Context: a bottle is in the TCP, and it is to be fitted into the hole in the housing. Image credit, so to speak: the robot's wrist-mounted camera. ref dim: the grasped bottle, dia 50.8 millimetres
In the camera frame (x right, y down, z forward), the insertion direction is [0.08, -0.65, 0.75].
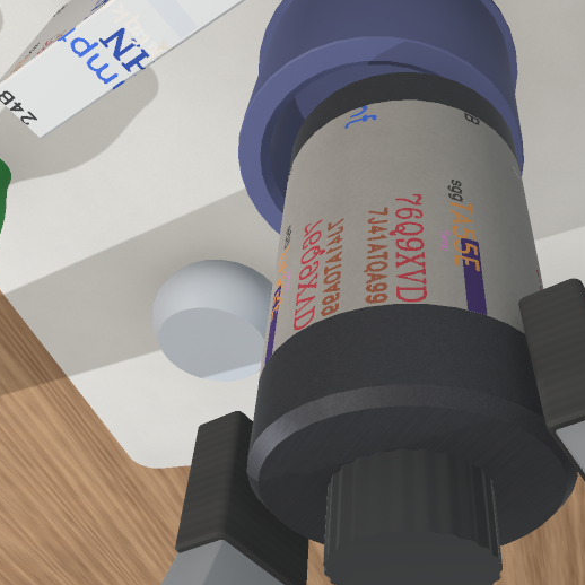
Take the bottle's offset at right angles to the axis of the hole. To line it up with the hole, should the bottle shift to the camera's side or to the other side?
the other side
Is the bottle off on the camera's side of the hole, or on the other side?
the camera's side
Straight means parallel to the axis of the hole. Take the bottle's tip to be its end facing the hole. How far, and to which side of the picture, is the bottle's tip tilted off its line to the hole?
3° to the left
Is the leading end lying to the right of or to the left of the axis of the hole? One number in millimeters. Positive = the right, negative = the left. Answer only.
+5.4
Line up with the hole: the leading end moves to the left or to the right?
left
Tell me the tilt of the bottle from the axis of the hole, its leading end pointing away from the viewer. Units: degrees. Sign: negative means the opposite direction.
-3
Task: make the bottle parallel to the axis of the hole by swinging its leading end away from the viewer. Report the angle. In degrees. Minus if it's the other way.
+3
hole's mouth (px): (378, 169)
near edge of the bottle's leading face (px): (409, 75)
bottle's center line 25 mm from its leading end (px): (404, 239)
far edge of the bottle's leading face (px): (396, 237)
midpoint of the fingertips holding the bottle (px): (403, 397)
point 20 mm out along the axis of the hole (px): (374, 223)
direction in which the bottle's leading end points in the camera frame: [0.04, -0.69, 0.72]
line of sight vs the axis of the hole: 36 degrees
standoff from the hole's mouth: 2.9 mm
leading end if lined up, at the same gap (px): (378, 176)
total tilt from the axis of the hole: 4 degrees
